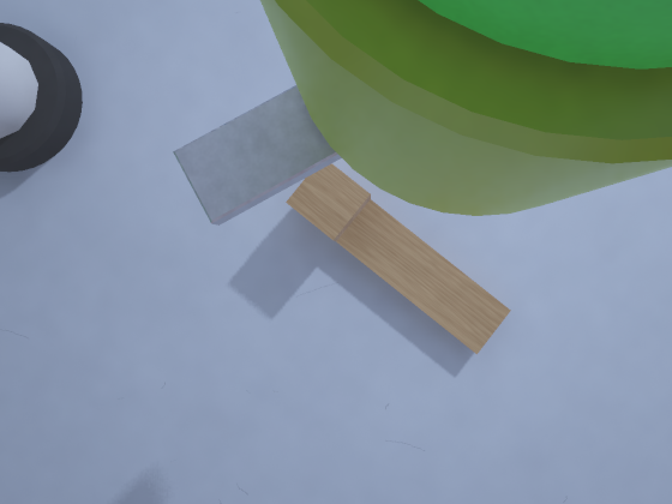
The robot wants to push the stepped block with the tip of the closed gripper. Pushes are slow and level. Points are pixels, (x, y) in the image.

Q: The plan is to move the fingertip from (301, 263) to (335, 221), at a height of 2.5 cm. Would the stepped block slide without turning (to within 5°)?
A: No.

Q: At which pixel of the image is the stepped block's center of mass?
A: (377, 239)

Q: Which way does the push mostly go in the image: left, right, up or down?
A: up
